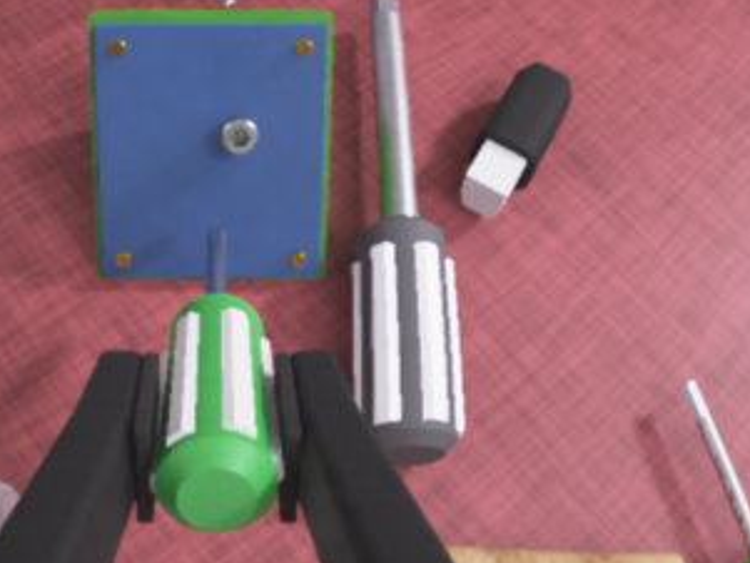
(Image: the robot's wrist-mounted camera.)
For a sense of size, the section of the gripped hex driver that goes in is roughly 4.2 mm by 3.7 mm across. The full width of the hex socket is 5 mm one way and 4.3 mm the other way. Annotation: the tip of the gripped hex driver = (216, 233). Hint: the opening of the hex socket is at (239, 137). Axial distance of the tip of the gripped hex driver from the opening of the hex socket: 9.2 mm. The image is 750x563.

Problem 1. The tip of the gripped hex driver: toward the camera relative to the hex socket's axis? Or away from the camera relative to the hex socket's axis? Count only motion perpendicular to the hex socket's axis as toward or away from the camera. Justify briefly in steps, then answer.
Tip at (216, 233), hex socket at (239, 137)
Gap along the axis ≈ 9.2 mm
Pushed straight in, it lands at (216, 220)
Its miss has a component of 81.6 px away from the camera
Scale that way ≈ 4.02 px/mm
Offset = 81.6 / 4.02 = 20.3 mm
Answer: Away
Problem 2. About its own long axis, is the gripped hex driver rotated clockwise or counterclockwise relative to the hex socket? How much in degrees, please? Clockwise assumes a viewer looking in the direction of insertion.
Hard to tell from this view: probably between 20 degrees clockwise and 14 degrees counterclockwise. I'd look again from closer, or from another side.
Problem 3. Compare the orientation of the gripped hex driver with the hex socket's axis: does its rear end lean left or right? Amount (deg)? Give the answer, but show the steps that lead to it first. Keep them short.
Tip at (216, 233)
50 mm back along its center line: (216, 331)
If it were straight, that would be at (216, 331)
The difference has a component of 0.0 px left
At about 5.57 px/mm, that's 0.0 / 5.57 = 0.0 mm
Its rear end leans asin(0.0 / 50) = 0° that way
Answer: 0 degrees
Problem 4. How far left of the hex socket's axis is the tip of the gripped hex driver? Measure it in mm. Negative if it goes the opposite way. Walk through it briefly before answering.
Tip at (216, 233), hex socket at (239, 137)
Gap along the axis ≈ 9.2 mm
Pushed straight in, it lands at (216, 220)
Its miss has a component of 26.7 px left
Scale that way ≈ 4.21 px/mm
Offset = 26.7 / 4.21 = 6.3 mm
Answer: 6.3
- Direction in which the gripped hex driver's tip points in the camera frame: [0.00, -0.28, 0.96]
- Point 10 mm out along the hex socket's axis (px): (241, 148)
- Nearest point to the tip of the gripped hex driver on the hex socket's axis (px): (240, 148)
